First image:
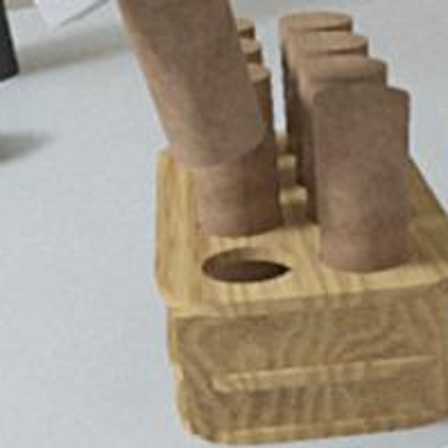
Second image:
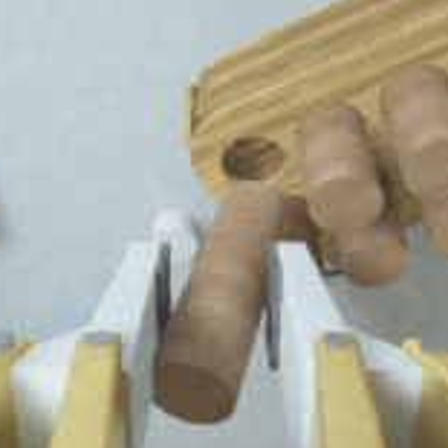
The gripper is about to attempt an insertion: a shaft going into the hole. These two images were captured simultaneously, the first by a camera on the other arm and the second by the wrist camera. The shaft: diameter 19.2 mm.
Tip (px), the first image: (218, 140)
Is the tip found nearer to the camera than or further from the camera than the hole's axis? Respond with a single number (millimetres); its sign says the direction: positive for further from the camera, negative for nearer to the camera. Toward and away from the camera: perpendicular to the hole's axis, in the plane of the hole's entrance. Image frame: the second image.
-3.7
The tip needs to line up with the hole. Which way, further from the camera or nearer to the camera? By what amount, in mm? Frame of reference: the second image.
Further, 3.7 mm
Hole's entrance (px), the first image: (248, 264)
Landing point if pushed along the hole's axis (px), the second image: (253, 153)
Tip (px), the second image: (256, 210)
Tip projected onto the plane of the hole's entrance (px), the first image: (232, 262)
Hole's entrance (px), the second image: (253, 163)
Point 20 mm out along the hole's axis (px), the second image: (255, 207)
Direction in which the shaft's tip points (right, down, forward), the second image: [0.23, -0.62, 0.74]
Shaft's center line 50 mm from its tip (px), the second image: (206, 346)
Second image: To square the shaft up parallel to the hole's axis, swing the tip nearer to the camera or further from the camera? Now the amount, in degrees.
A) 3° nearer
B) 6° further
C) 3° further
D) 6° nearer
D
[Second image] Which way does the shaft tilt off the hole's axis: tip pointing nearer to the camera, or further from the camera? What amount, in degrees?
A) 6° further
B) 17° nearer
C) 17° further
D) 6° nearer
A
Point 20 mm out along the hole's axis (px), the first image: (238, 168)
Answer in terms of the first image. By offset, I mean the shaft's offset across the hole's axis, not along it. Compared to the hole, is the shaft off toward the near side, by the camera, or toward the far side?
Toward the far side, 1.5 mm.
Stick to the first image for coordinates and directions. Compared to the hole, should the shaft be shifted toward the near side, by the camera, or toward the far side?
Toward the near side, 1.5 mm.
